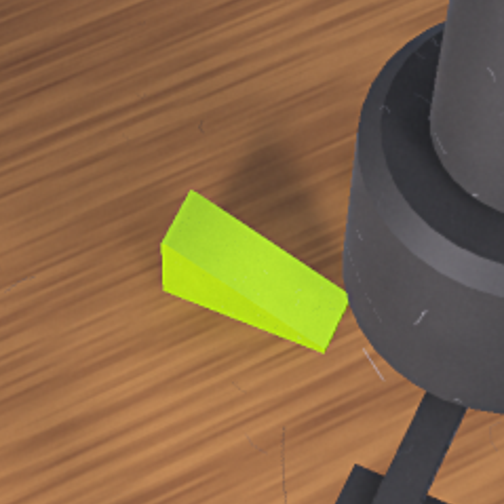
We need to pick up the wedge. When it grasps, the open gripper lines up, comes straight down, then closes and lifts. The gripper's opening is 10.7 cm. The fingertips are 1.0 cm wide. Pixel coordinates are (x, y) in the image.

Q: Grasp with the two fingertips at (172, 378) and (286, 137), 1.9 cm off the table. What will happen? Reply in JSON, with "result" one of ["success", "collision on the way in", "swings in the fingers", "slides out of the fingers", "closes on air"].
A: {"result": "success"}
